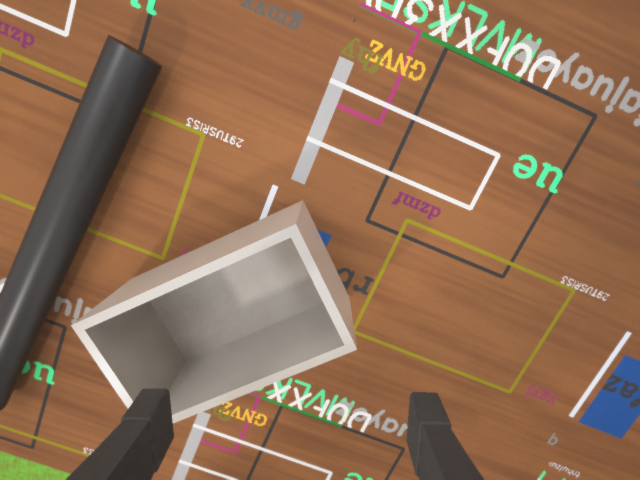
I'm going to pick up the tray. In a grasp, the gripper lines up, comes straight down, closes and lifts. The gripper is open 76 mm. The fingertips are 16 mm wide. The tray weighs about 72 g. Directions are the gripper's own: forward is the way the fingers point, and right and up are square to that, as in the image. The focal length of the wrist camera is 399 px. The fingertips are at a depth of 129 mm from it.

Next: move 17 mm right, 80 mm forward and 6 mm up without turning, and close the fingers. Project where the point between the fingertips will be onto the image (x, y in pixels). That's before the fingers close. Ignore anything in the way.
(336, 298)

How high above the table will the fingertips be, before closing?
12 mm

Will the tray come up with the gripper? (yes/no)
yes

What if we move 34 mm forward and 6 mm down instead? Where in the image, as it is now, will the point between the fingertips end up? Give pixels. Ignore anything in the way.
(296, 369)

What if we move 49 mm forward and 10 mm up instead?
(298, 317)

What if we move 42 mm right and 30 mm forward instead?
(402, 364)

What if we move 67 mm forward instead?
(301, 319)

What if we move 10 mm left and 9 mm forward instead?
(263, 396)
